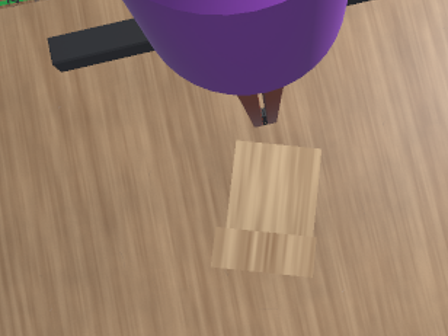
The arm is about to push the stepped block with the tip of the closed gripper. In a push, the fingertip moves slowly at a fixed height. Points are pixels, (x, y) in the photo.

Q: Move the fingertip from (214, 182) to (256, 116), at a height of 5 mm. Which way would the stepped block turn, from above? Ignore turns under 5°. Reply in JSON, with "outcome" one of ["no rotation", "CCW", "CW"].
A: {"outcome": "CW"}
